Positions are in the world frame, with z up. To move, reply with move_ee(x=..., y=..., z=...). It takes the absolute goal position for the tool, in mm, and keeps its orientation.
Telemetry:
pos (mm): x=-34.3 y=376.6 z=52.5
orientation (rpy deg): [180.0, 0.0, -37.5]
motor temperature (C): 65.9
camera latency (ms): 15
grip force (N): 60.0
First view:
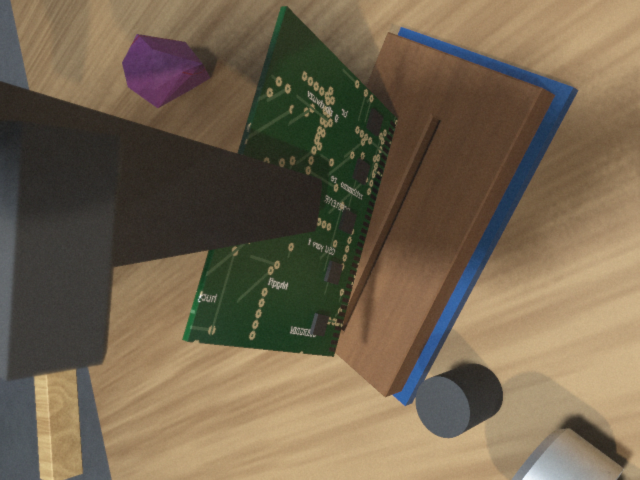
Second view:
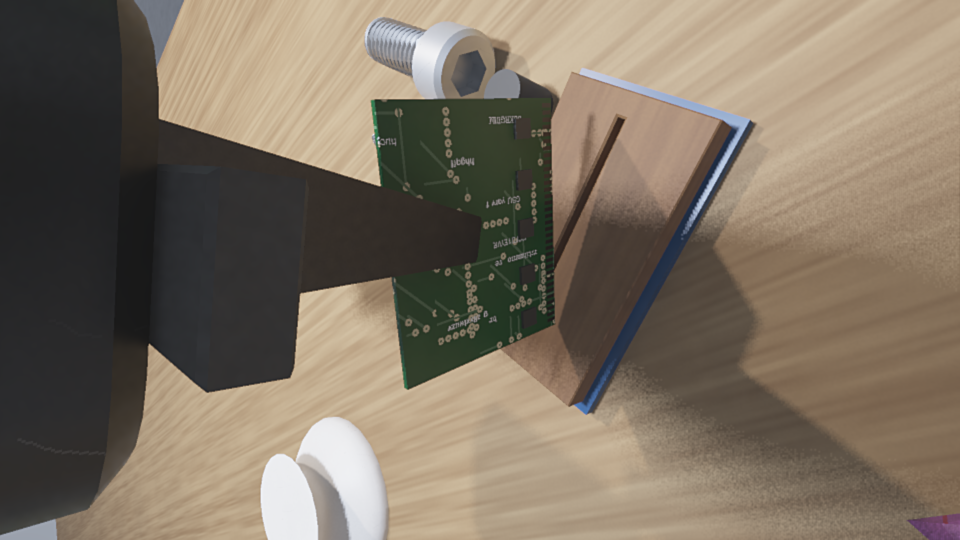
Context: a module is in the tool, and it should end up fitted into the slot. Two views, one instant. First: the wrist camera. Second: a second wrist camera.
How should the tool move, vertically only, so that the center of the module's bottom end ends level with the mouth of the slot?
move_ee(x=-34.3, y=376.6, z=41.9)
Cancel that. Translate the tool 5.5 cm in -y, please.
move_ee(x=-34.3, y=321.6, z=52.5)
